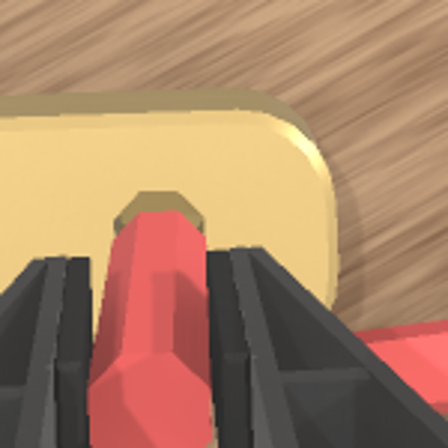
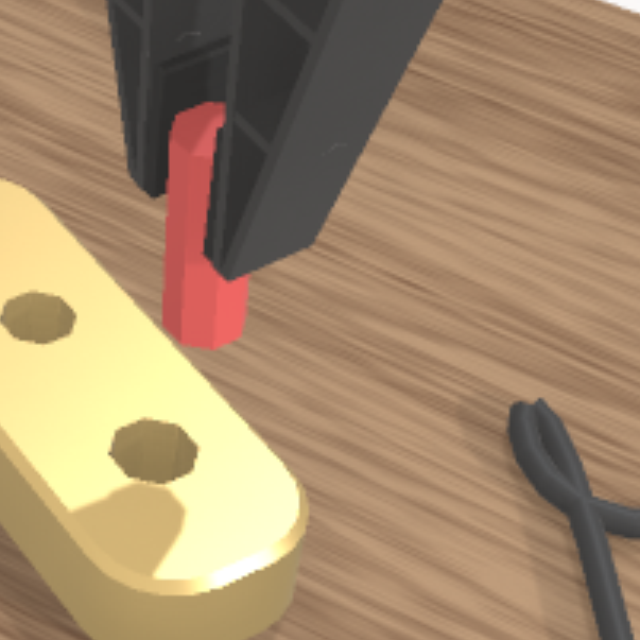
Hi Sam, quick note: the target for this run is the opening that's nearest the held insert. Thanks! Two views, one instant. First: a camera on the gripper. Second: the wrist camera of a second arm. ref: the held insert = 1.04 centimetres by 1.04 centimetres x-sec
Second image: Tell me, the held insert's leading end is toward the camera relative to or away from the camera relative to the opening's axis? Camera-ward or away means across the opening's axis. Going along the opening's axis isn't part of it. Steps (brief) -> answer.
The second image: tip at [204, 319], opening at [153, 450]
The first image: tip at [160, 258], opening at [159, 237]
Let g be the gap along the axis, d the offset away from the second image's camera, and s the offset to the right in the second image
s ≈ 4.4 mm
In the second image it looks 17.7 mm out along the axis: 0.69 g + 0.72 d - 0.01 s = 17.7
In the first image it looks 2.2 mm out along the axis: 0.31 g - 0.52 d - 0.79 s = 2.2
Solving: g = 22.9 mm, d = 2.7 mm
So: Away
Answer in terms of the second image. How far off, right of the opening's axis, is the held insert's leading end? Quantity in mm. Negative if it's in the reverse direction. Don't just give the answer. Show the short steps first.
Tip at [204, 319], opening at [153, 450]
Gap along the axis ≈ 22.9 mm
Pushed straight in, it lands at [187, 441]
Its miss has a component of 32.1 px right
Scale that way ≈ 7.35 px/mm
Offset = 32.1 / 7.35 = 4.4 mm
So: 4.4
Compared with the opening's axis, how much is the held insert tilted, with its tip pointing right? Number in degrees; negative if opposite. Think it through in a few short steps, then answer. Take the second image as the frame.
Tip at [204, 319]
30 mm back along its center line: [214, 143]
If it were straight, that would be at [228, 139]
The difference has a component of 13.3 px left
At about 8.25 px/mm, that's 13.3 / 8.25 = 1.6 mm
Its back end leans asin(1.6 / 30) = 3° that way, so its tip points right
So: 3
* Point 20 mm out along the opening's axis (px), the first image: [155, 295]
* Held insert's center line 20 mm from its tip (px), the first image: [153, 346]
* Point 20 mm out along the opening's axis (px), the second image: [167, 344]
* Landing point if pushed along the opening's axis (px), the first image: [164, 197]
